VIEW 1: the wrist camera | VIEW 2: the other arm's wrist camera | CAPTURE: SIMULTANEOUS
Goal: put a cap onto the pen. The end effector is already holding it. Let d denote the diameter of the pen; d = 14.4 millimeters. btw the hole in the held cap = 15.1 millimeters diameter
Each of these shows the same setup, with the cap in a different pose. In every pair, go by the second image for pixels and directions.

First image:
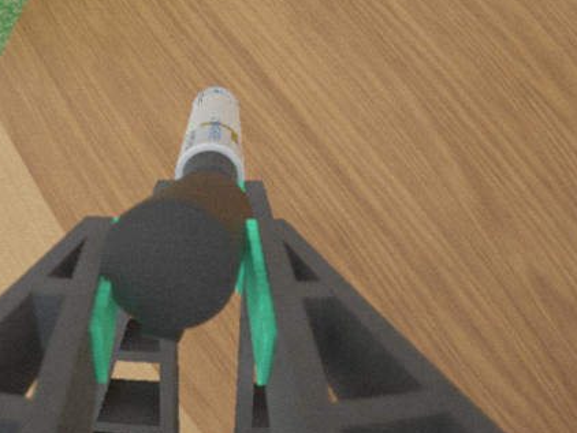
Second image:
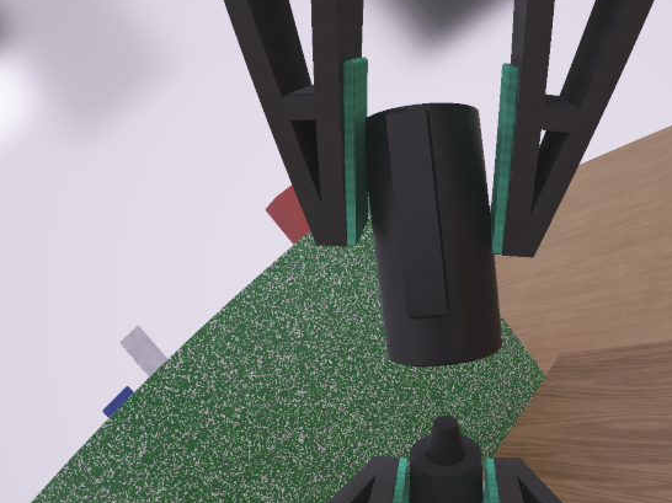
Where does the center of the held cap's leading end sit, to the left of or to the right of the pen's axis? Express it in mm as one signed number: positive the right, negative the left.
0
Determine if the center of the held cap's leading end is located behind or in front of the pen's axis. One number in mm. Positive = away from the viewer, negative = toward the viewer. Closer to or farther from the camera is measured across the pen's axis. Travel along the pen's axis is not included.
2
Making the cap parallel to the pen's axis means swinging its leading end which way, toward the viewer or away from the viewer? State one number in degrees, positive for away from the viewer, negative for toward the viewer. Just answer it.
13
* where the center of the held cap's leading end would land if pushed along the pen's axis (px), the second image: (445, 416)

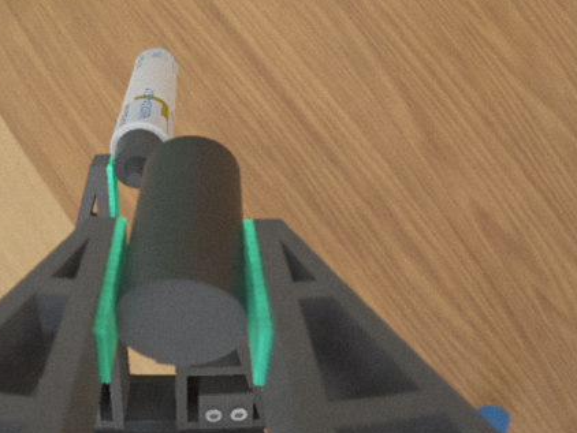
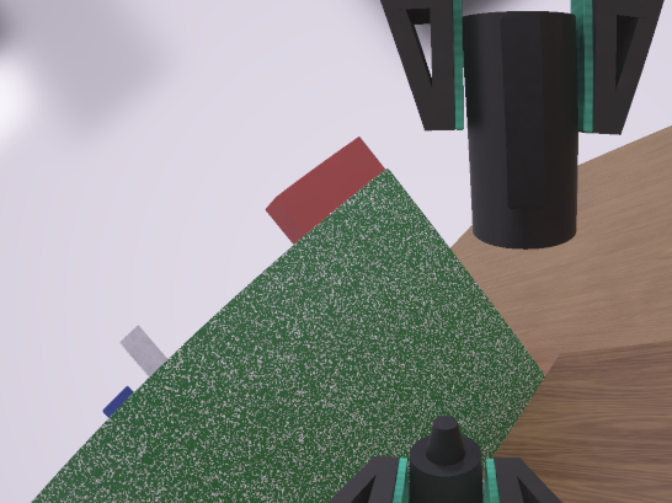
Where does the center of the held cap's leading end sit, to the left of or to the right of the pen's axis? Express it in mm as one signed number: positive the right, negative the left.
13
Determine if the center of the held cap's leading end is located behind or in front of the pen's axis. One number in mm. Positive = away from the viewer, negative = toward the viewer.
18
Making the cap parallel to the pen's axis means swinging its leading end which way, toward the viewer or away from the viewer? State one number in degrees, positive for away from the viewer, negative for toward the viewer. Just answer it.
-6
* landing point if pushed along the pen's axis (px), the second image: (517, 373)

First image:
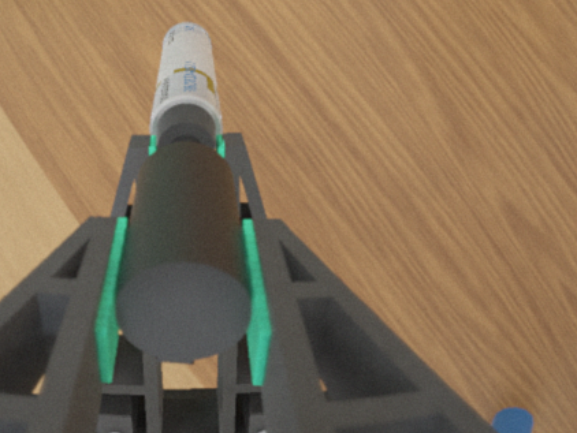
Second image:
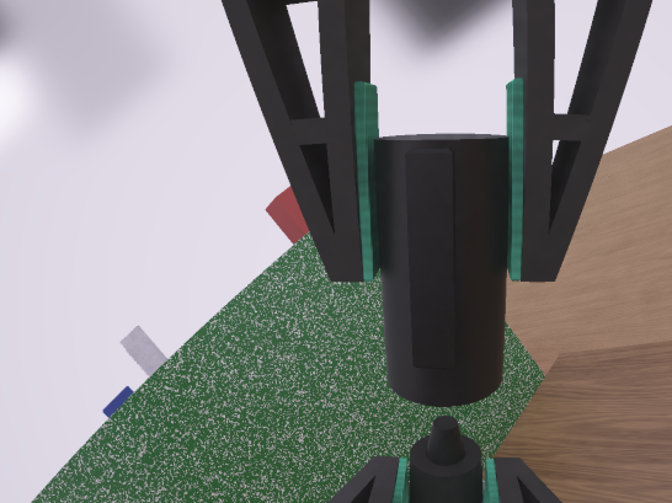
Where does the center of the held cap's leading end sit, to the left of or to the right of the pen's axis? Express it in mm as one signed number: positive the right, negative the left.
0
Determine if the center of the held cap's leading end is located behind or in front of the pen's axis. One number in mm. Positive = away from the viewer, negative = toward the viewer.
0
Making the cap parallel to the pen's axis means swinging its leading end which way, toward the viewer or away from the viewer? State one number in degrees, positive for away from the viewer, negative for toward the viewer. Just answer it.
0
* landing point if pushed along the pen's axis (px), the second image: (445, 422)
